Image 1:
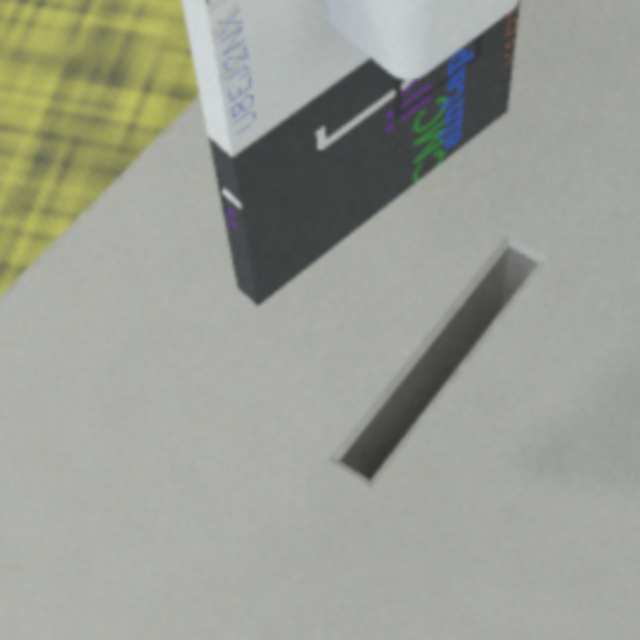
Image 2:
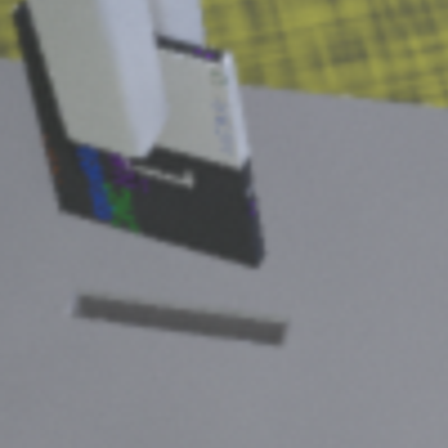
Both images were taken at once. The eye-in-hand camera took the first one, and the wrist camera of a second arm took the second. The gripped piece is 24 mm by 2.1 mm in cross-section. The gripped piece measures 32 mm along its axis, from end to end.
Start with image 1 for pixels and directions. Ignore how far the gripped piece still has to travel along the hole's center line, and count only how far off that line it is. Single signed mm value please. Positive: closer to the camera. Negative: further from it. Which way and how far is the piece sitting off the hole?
-1.2
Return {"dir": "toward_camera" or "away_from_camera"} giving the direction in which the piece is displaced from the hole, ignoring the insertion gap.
{"dir": "away_from_camera"}
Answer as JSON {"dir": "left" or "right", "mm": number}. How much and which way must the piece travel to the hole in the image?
{"dir": "right", "mm": 5.1}
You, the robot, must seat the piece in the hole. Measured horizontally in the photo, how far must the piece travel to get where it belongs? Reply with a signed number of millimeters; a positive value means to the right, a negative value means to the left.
+5.1 mm
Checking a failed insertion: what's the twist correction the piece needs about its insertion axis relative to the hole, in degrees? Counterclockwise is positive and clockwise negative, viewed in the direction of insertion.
11°
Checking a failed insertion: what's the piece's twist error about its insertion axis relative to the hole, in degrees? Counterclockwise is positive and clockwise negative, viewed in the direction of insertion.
-11°
